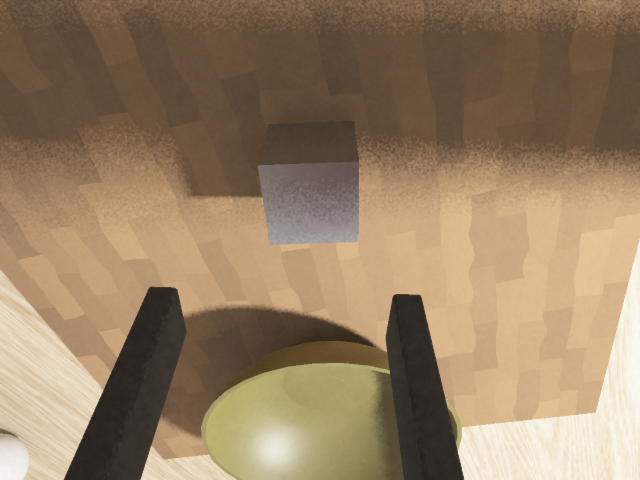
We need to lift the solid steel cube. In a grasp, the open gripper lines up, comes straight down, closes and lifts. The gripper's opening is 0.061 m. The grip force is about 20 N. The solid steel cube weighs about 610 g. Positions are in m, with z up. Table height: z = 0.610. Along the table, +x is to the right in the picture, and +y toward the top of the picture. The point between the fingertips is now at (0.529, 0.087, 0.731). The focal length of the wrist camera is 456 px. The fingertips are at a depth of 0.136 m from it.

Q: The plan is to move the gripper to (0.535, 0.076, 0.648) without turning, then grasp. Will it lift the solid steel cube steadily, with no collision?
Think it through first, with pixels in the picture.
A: Open fingertips: (244, 193) and (378, 198)
Their height above the table: 0.038 m
Way in: clear.
The fingers overlap it by 0.005 m from their tips.
Width at the pads: 0.043 m
Once gripped, the pads press on it about 5° from head-on.
Weight: about 610 g
Center of mass: (312, 181), 0.002 m horizontally from the middle of where it's gripped
The pads can hold that.
Answer: Yes.

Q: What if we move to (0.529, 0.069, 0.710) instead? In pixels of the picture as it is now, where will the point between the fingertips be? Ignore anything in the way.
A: (292, 306)

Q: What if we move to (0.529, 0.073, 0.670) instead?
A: (297, 230)

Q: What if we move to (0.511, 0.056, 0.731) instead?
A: (237, 376)

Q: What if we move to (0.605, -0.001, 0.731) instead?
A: (478, 462)

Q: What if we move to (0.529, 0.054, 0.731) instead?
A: (290, 379)

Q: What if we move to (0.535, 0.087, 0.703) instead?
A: (307, 254)

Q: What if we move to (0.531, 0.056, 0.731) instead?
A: (295, 376)

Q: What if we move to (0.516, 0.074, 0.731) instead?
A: (245, 341)
